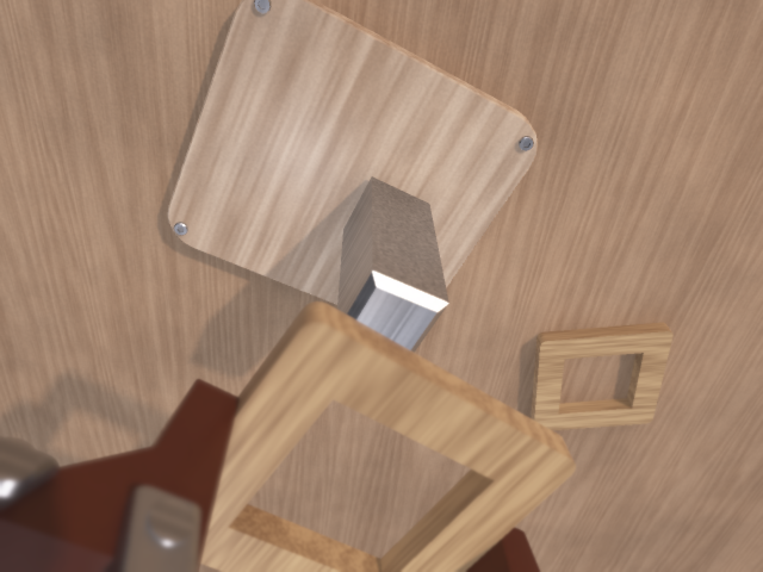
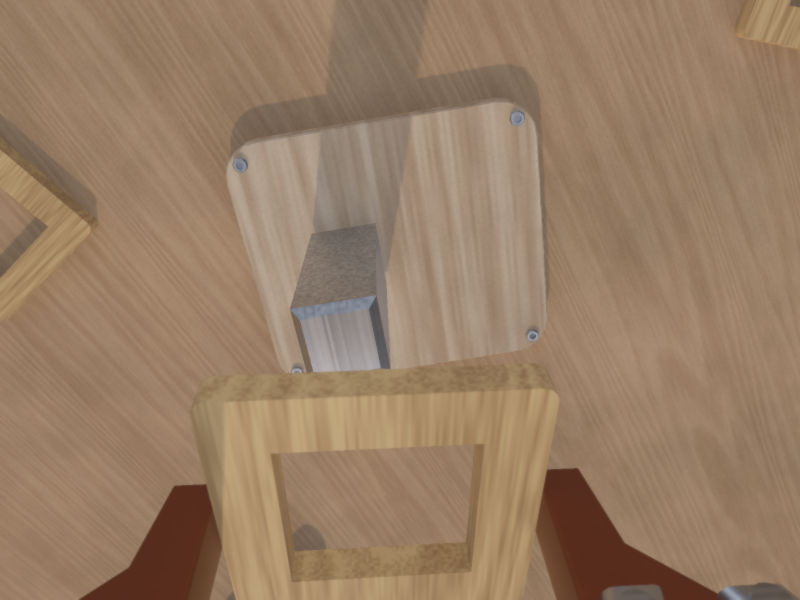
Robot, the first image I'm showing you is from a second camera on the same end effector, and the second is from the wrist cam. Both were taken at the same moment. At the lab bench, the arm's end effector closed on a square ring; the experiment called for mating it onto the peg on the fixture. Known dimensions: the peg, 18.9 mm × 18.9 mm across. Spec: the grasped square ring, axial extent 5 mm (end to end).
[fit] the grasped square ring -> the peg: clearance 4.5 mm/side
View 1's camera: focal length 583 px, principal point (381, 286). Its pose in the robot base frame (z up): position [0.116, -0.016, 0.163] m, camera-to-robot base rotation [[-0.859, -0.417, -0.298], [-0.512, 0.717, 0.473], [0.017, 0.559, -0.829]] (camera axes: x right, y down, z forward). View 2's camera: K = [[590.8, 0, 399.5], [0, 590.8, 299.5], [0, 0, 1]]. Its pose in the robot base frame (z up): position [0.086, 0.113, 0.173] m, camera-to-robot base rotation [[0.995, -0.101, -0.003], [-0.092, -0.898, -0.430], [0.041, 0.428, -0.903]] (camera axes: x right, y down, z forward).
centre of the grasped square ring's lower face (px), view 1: (359, 476)
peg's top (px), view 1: (391, 324)
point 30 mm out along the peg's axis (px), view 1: (396, 426)
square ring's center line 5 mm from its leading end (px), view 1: (360, 501)
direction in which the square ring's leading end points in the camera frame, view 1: [-0.07, -0.47, 0.88]
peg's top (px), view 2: (341, 344)
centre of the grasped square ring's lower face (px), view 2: (379, 488)
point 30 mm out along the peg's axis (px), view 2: (332, 431)
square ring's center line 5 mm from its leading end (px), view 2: (380, 516)
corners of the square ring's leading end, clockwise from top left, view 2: (196, 375), (549, 361), (514, 572), (246, 587)
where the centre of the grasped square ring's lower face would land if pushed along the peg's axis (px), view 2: (377, 343)
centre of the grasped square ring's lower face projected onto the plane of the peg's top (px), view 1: (362, 307)

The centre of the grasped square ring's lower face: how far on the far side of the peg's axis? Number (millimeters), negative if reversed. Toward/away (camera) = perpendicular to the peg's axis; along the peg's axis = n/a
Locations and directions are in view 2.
-0.5

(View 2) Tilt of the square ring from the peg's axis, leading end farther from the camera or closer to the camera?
closer

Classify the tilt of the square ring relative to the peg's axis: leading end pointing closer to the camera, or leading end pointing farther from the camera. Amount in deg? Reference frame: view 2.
closer, 6°

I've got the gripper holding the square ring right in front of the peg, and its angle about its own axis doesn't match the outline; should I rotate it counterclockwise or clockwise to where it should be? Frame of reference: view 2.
Rotate it 9° counterclockwise.

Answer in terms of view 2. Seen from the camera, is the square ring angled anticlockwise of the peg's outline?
No

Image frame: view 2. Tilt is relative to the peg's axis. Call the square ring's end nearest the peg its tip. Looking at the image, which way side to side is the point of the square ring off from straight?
Left

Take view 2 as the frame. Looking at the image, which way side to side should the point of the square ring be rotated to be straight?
Right

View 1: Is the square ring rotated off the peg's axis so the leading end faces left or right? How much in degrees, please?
left, 3°
